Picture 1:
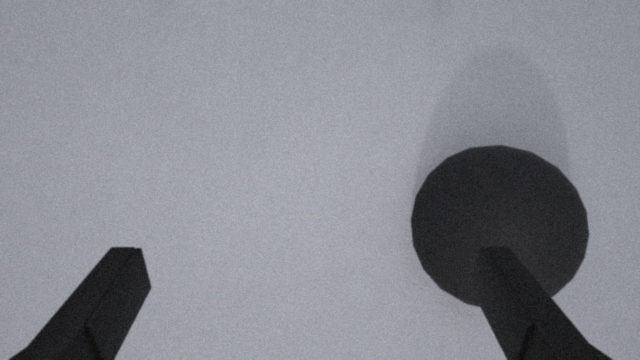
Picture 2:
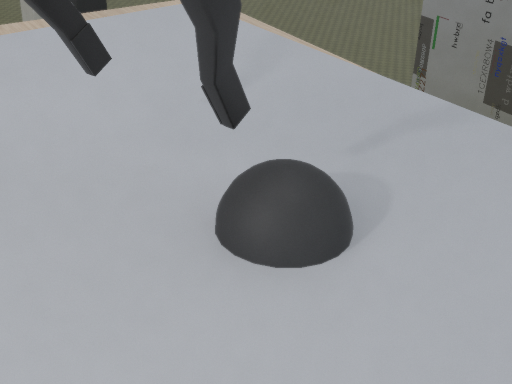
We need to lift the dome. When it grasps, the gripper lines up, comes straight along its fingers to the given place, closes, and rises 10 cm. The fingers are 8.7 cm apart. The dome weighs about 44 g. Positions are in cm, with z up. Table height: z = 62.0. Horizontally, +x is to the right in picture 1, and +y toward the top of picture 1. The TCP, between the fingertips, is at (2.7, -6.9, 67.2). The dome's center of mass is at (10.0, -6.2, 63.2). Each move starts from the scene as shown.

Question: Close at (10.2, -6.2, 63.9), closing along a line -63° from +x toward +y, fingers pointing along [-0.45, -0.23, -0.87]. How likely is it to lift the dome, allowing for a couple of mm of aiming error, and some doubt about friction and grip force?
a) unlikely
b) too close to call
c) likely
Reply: b

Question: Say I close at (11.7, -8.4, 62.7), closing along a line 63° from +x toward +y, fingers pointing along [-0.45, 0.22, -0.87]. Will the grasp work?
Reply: No
